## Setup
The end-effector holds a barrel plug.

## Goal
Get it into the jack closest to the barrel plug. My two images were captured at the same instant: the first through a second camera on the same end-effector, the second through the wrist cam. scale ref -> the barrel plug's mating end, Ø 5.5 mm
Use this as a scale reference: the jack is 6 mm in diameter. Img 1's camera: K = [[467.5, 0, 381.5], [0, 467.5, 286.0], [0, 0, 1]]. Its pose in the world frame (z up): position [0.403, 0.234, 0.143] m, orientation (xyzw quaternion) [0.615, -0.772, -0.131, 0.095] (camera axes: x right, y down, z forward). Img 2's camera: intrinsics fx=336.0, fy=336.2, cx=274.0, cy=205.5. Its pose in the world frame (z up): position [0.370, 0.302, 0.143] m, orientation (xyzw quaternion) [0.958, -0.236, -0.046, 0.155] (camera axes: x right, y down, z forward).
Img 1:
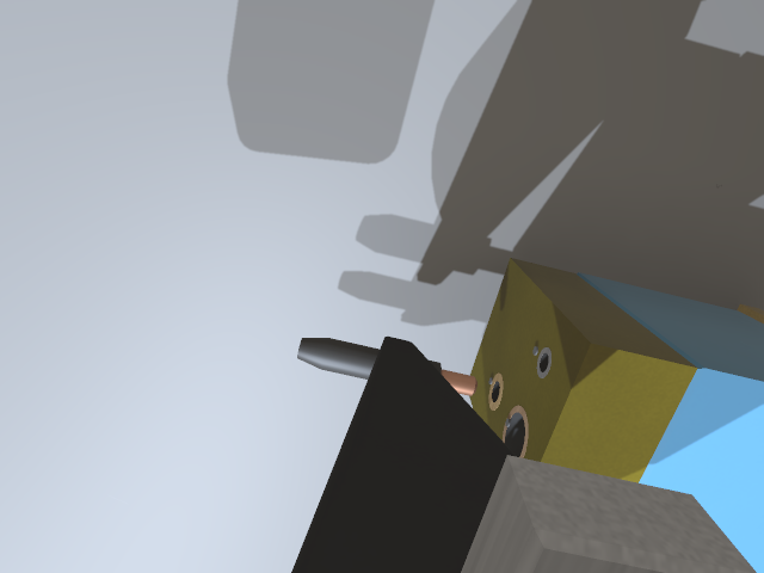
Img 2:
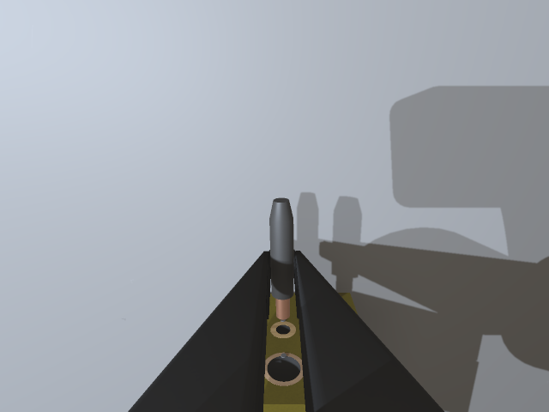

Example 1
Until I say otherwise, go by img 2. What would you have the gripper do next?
It's lined up and straight, so push it straight in.
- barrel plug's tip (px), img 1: [475, 386]
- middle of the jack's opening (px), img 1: [495, 391]
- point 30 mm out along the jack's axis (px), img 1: [391, 368]
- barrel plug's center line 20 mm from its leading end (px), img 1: [405, 371]
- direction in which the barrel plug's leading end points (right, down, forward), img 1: [0.97, 0.23, 0.06]
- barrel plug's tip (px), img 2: [283, 316]
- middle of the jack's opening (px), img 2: [283, 329]
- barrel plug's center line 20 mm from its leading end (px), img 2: [282, 273]
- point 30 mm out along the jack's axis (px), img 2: [282, 264]
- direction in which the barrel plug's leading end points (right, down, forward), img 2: [0.02, 0.95, 0.32]
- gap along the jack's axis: 6.0 mm
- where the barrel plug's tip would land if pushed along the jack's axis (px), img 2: [283, 329]
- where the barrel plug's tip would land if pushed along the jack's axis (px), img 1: [495, 391]
